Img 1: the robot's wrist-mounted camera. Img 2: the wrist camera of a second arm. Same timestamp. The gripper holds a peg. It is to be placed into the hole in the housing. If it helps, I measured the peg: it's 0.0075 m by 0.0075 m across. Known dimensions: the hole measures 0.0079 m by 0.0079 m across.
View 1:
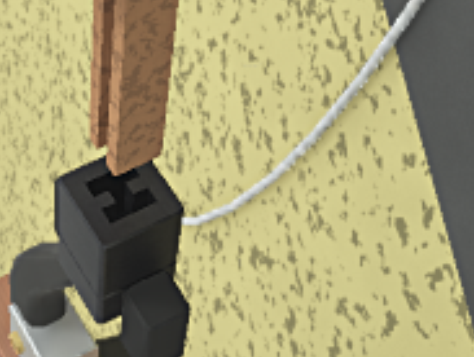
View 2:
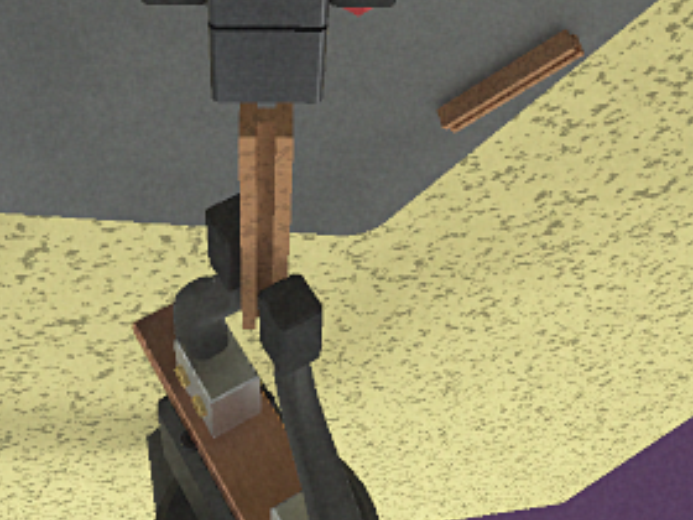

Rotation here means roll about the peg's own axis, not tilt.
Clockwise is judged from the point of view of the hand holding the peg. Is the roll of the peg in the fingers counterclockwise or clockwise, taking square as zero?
Counterclockwise
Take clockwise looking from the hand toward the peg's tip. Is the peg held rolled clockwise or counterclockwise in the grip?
Counterclockwise
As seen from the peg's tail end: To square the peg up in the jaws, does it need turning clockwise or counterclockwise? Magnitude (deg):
31° clockwise
